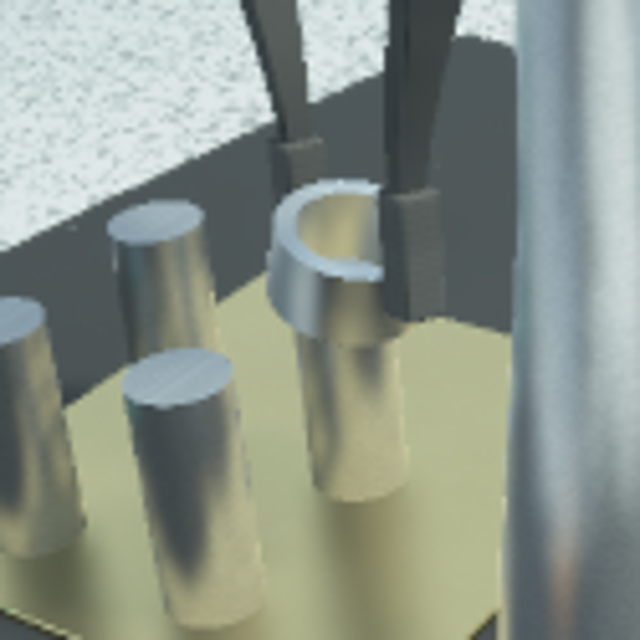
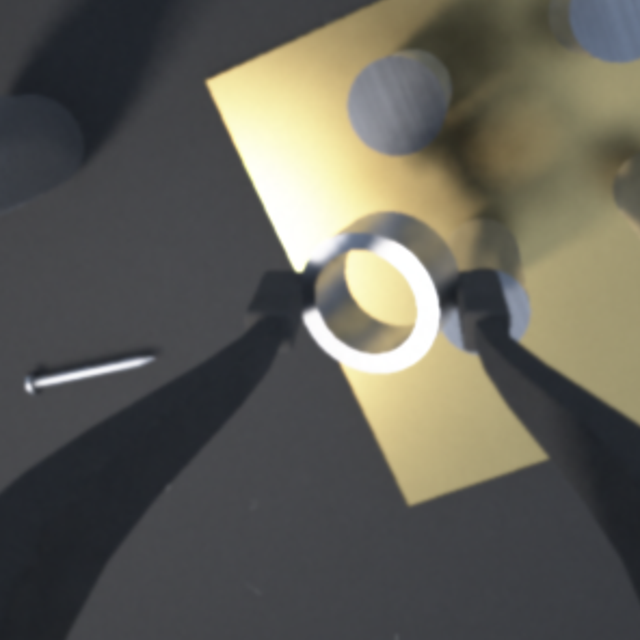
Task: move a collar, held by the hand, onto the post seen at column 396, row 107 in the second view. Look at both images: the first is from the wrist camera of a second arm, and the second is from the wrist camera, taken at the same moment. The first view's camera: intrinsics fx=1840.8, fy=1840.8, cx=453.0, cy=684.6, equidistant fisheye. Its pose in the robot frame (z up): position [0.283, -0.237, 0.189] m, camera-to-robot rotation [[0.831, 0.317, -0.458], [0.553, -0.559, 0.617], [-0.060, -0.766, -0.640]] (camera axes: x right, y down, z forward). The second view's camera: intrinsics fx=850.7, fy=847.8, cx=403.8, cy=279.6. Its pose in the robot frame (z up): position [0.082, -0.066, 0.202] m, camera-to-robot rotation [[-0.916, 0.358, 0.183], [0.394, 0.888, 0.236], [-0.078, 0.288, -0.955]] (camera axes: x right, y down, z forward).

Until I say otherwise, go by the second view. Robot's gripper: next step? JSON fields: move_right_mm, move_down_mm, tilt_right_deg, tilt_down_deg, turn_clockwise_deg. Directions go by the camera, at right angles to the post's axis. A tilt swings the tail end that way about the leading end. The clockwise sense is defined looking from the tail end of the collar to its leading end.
{"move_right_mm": 0.1, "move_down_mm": -31.3, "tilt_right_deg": 16, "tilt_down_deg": -5, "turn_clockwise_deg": 0}
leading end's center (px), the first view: [345, 294]
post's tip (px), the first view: [177, 376]
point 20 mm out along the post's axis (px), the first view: [159, 264]
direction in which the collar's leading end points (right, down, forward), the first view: [-0.16, 0.62, 0.77]
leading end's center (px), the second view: [394, 277]
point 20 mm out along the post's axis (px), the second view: [385, 118]
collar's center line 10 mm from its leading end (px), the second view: [373, 296]
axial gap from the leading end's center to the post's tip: 3.8 mm
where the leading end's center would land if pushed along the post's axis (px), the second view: [396, 271]
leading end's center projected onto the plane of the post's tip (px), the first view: [347, 314]
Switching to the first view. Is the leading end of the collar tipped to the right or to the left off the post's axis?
left
